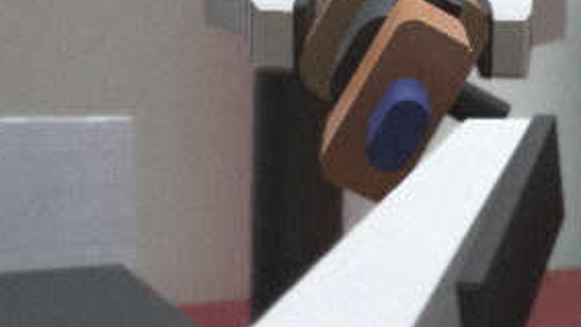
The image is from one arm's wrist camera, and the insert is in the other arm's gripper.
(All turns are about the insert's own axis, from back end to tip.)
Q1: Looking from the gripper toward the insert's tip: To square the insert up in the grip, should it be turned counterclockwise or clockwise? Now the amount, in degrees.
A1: Clockwise, 28°

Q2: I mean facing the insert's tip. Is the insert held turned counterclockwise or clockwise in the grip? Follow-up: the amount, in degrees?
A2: Clockwise, 28°

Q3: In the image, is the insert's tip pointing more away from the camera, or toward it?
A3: Toward
